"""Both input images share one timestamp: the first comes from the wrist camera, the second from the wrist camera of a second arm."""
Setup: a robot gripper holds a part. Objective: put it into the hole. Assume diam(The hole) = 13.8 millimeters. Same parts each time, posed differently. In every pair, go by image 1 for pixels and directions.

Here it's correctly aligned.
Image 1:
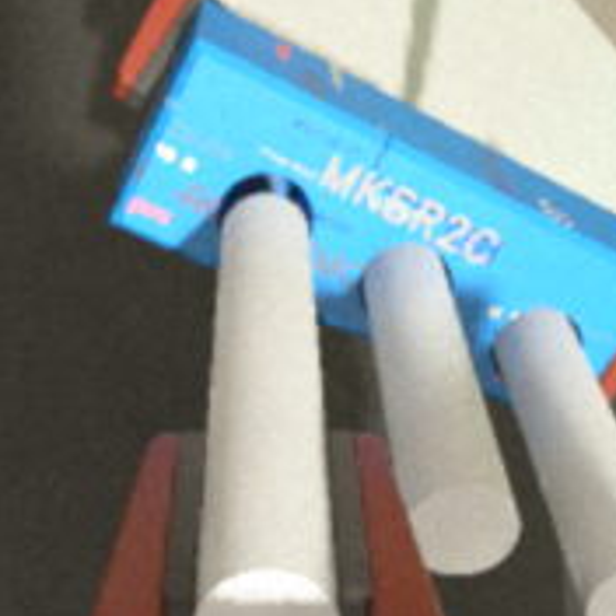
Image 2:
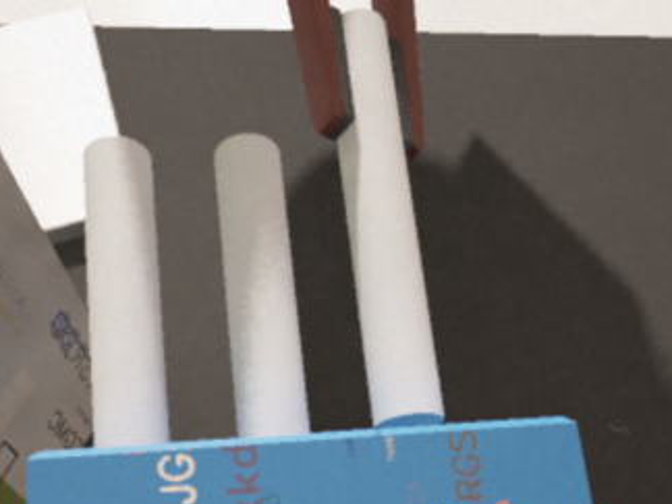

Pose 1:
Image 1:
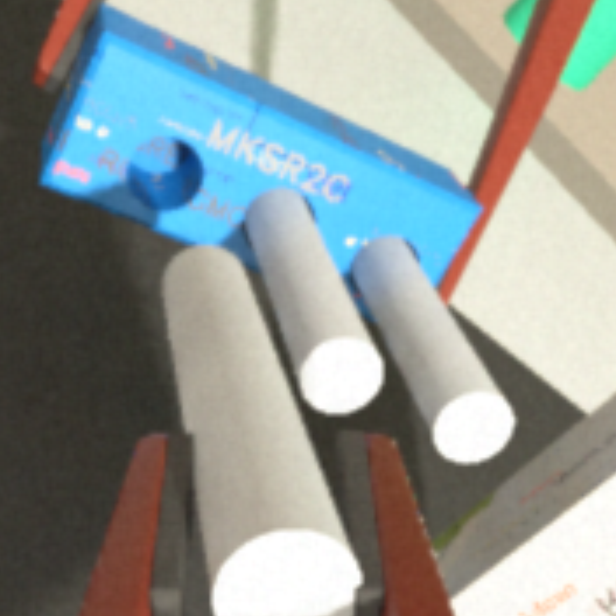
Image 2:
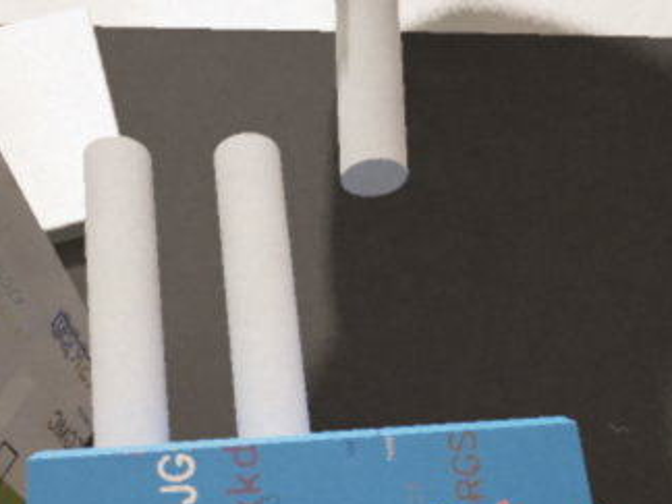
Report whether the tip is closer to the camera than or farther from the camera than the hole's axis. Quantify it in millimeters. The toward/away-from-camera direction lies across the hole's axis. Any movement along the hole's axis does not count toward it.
closer, 1.4 mm
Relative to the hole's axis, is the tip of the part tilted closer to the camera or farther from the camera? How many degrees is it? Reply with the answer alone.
farther, 7°
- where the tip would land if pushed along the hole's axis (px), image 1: [175, 164]
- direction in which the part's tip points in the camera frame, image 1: [-0.12, -0.43, 0.90]

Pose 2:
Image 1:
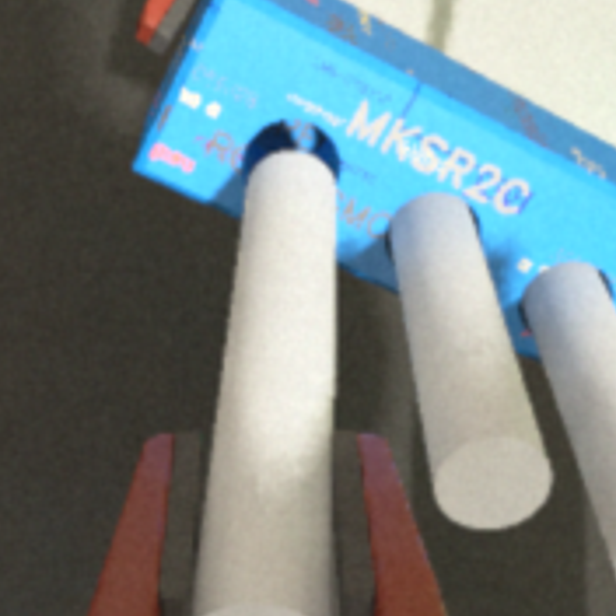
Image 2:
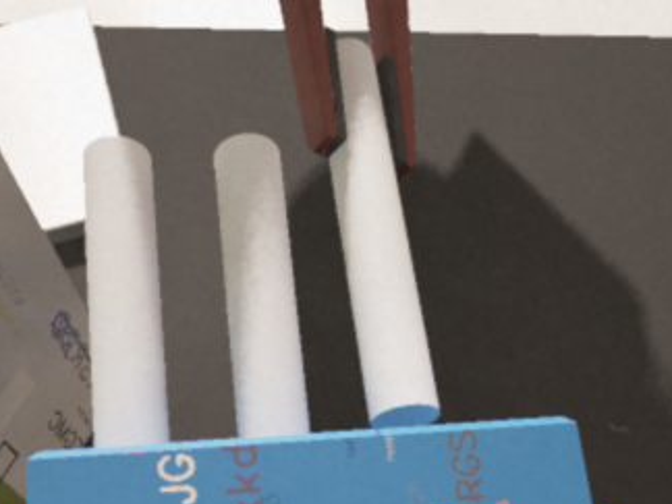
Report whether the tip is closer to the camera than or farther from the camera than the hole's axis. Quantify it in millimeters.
farther, 0.7 mm
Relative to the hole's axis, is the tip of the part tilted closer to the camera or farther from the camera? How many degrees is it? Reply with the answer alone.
closer, 5°
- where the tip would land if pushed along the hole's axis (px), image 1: [291, 172]
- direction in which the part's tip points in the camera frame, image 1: [0.06, -0.64, 0.76]

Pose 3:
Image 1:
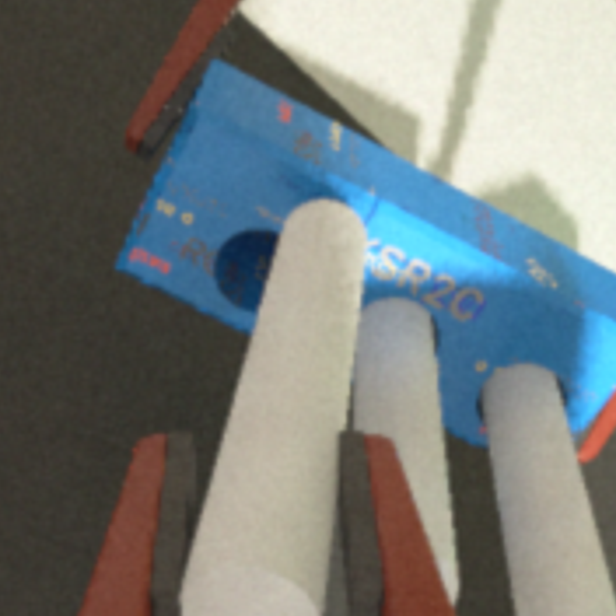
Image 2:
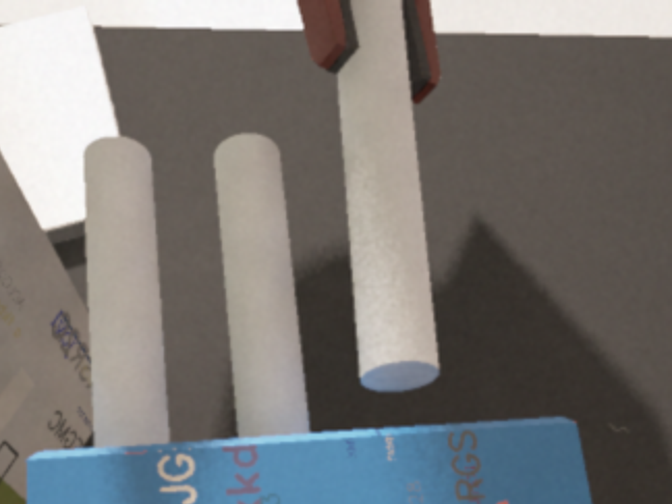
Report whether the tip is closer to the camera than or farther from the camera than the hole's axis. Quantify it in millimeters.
closer, 10.2 mm
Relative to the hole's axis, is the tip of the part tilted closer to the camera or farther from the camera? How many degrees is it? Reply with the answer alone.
0°
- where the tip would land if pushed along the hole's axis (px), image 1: [326, 214]
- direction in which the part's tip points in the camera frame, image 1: [0.13, -0.53, 0.83]

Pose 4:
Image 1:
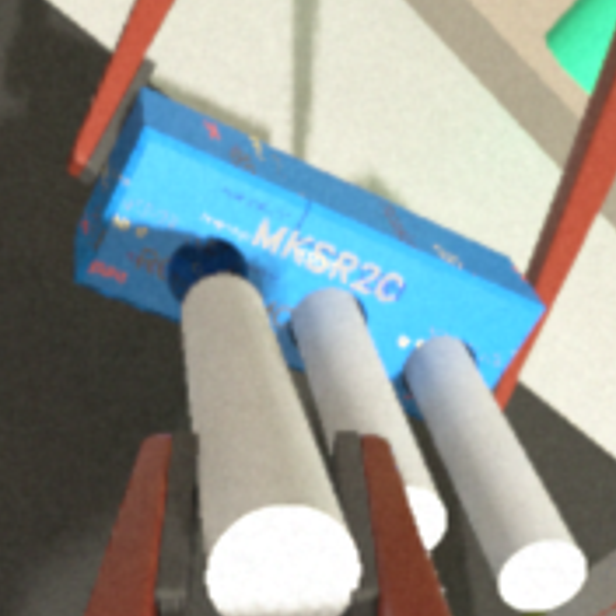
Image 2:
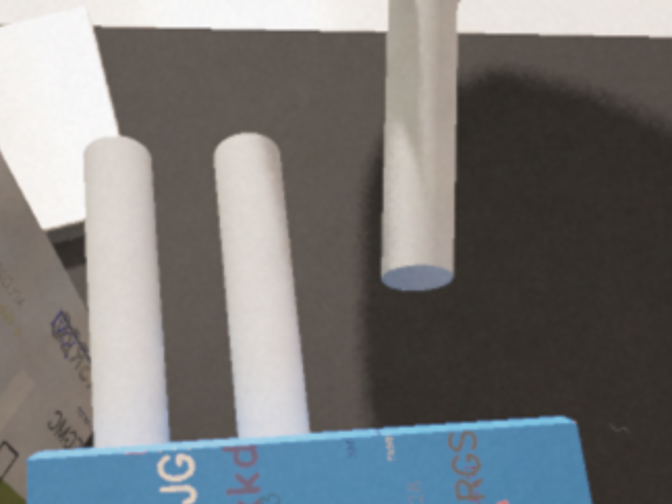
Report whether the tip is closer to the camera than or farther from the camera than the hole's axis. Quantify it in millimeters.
closer, 6.7 mm
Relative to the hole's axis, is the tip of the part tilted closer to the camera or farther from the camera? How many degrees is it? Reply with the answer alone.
farther, 12°
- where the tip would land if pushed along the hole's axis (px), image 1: [207, 235]
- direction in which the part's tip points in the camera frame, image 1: [-0.08, -0.36, 0.93]
